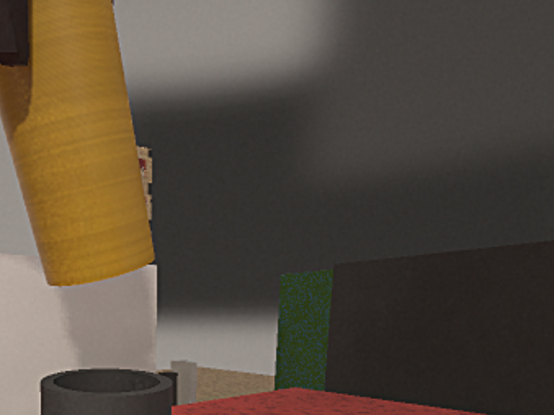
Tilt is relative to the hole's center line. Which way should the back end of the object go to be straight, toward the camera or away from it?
Away from the camera, by 12.6°.
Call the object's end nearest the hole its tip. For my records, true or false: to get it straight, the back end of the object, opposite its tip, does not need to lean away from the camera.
False
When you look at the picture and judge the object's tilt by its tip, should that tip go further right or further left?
The tip should go further left.
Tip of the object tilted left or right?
Right
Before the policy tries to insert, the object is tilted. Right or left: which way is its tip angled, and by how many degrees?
Right, 12.8 degrees
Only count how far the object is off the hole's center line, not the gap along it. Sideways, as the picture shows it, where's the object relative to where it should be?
Too far left
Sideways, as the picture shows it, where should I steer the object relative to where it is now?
Further right
